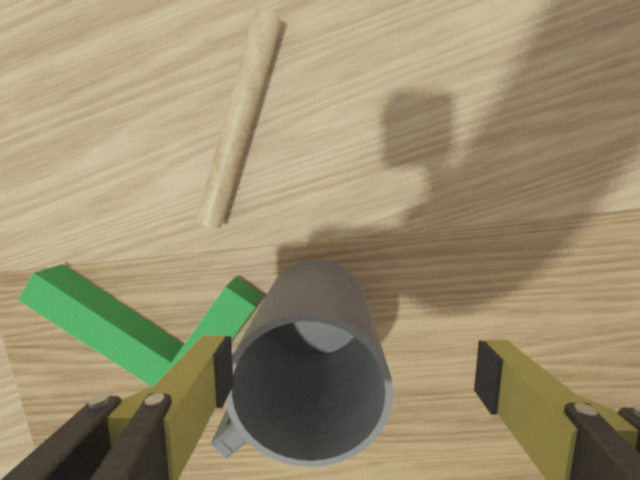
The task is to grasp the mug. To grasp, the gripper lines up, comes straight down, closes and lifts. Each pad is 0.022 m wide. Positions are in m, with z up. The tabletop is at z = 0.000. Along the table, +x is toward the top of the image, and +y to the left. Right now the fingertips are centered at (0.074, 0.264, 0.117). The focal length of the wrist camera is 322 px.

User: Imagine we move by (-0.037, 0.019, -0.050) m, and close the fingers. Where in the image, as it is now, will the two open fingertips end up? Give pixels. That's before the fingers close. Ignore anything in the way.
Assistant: (229, 371) and (398, 374)

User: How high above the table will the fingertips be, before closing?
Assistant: 0.067 m

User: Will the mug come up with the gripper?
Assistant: Yes.

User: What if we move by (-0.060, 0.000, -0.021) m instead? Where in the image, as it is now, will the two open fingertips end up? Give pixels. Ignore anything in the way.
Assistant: (250, 447) and (446, 453)

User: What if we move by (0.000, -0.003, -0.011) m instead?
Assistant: (246, 346) and (470, 350)

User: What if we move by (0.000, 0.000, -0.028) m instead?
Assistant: (249, 329) and (449, 332)

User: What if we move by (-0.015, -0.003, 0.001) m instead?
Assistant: (239, 395) and (480, 401)

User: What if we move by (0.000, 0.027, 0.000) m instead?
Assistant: (167, 359) and (406, 364)

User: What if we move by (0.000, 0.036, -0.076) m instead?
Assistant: (212, 295) and (363, 297)

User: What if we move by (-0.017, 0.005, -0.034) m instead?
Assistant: (243, 354) and (432, 357)
